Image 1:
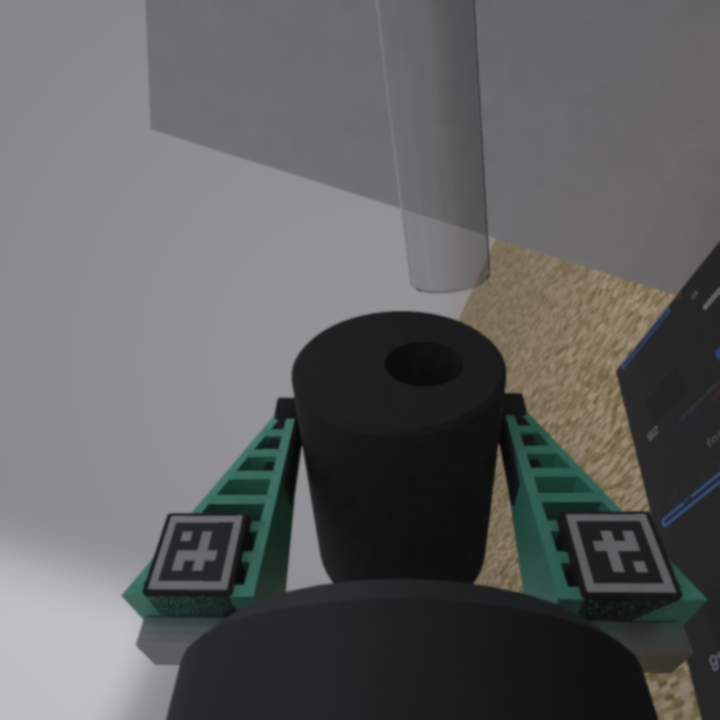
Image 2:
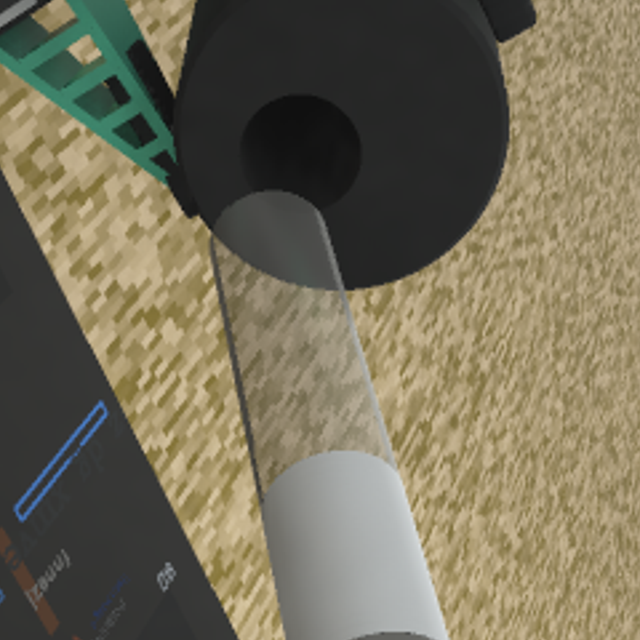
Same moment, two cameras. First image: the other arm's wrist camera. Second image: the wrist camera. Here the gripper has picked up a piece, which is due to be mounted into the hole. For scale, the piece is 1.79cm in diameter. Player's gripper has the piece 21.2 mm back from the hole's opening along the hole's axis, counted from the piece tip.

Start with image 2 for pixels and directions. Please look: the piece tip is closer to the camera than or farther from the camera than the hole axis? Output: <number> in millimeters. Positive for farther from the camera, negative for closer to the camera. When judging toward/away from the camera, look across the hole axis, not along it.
4.0
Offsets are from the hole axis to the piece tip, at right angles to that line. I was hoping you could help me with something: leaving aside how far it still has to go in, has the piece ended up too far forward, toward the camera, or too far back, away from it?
back
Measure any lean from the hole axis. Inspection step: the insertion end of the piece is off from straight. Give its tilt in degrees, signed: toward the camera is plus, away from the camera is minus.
4.8°
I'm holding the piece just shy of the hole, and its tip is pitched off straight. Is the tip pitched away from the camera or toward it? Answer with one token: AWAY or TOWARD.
TOWARD
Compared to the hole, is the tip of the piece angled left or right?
Left.
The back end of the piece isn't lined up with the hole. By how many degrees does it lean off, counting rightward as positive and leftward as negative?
+10.4°
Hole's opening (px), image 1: (423, 362)
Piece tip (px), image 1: (449, 282)
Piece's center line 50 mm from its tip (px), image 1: (427, 23)
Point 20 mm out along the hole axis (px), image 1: (424, 289)
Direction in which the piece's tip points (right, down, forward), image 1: [0.15, 0.90, 0.40]
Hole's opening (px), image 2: (300, 155)
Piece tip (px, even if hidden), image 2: (267, 241)
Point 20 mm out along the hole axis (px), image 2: (297, 214)
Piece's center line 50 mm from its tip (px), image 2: (322, 462)
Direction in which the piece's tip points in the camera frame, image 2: [-0.15, -0.75, 0.64]
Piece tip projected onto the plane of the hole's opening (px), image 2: (272, 177)
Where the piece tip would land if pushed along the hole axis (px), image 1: (446, 360)
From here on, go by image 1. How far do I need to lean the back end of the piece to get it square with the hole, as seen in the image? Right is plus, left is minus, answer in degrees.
6.7°
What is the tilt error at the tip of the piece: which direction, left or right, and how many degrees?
Right, 6.7°
